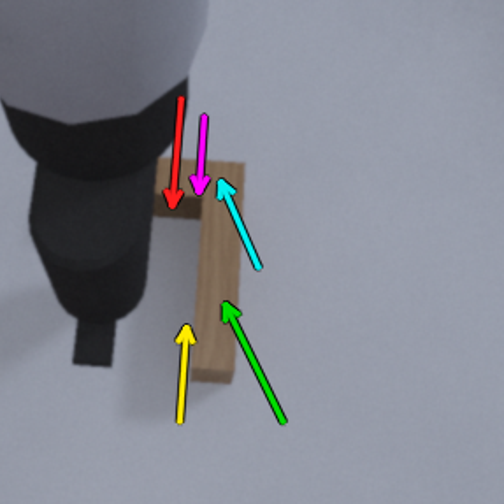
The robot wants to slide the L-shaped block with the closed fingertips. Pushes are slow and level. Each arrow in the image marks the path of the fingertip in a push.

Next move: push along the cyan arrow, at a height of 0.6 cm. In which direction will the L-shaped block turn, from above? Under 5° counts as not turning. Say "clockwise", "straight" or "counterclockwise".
counterclockwise
